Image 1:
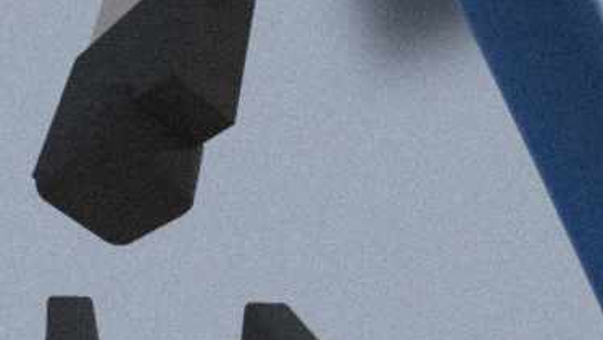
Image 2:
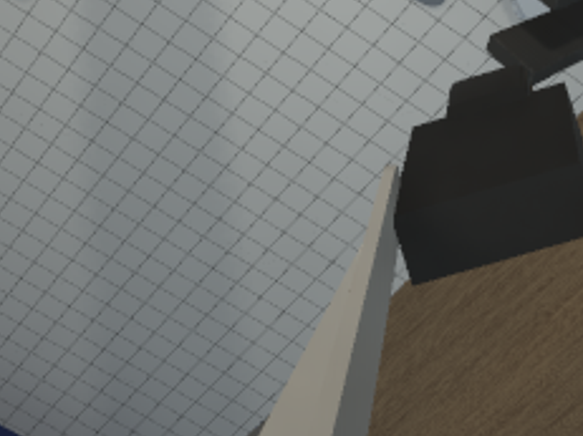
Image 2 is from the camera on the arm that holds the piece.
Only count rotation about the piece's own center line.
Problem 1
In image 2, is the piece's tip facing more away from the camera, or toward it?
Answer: away
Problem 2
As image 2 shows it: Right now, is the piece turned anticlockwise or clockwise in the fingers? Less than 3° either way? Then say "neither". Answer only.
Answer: anticlockwise
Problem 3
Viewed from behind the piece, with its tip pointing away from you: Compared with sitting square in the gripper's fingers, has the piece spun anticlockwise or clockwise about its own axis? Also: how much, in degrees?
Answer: anticlockwise, 17°
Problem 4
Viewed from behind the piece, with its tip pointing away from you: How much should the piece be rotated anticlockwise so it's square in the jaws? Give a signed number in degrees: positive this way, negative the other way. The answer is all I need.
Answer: -17
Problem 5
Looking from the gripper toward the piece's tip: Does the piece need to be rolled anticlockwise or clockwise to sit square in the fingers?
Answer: clockwise
